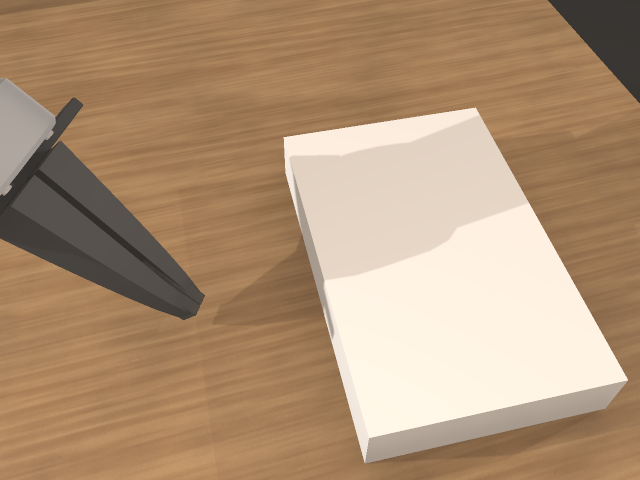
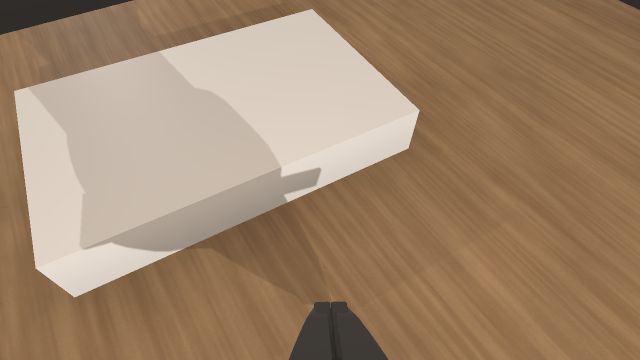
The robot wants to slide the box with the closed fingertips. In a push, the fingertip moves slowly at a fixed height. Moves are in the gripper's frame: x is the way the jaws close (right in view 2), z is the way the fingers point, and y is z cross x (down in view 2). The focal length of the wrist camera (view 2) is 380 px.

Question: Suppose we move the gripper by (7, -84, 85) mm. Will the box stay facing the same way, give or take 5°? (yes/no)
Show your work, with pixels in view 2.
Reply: The push goes from (330, 315) to (335, 116).
In view 2, it goes mostly up.
The center of mass is at (219, 120). Projected to the push's height, it's at (221, 126).
The push's line passes right of the center of mass.
Pushing up, right of the center of mass, turns it counterclockwise.
Answer: no
